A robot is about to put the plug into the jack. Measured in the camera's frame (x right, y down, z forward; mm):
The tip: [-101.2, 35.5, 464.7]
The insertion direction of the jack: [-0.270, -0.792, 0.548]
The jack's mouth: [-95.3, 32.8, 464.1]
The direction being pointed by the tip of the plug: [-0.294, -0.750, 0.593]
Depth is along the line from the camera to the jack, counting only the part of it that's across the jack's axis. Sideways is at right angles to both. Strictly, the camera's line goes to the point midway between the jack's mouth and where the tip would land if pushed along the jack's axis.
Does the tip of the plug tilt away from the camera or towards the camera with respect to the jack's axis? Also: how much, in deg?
4 degrees away

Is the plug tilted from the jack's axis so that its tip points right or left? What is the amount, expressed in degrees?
1 degree left

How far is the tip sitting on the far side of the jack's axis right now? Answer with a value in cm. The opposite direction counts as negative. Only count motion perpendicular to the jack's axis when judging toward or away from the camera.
0.25

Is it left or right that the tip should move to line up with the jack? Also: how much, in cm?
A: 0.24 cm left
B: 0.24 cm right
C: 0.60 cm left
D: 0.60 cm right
D
